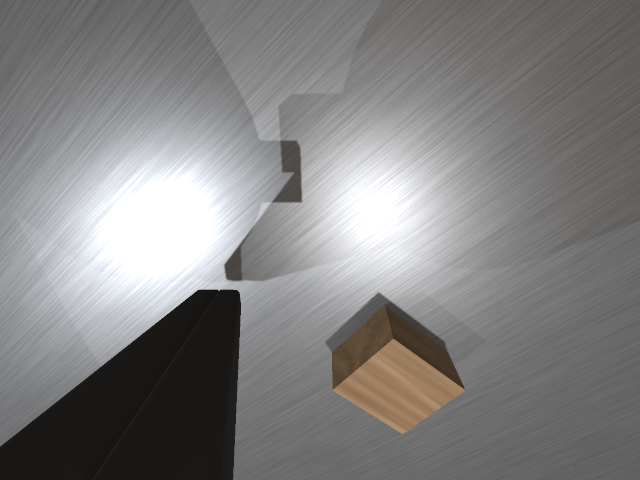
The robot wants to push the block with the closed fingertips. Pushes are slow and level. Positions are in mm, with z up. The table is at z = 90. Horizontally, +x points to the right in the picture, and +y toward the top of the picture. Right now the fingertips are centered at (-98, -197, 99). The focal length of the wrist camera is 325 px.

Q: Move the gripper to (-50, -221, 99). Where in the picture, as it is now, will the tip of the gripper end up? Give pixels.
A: (368, 358)

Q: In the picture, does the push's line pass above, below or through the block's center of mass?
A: Through it

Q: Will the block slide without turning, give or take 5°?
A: Yes.

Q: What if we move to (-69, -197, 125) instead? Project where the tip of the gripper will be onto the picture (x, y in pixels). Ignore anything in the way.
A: (306, 360)
